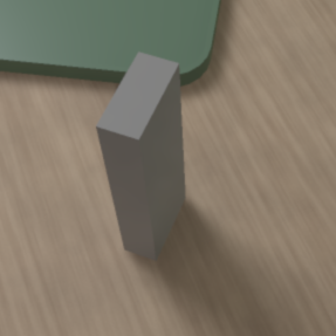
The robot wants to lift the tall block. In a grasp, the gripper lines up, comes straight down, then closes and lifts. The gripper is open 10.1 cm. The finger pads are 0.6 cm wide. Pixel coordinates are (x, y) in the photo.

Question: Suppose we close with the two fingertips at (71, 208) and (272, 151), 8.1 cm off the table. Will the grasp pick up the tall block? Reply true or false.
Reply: false
